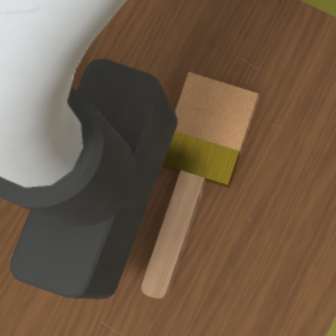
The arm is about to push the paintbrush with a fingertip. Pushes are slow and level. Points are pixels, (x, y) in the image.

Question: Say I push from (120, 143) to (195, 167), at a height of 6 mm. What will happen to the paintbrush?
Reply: It slides along with almost no turn.

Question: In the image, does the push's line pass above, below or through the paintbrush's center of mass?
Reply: Through it

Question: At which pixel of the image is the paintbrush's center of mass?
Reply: (196, 167)

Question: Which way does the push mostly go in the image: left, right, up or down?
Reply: right
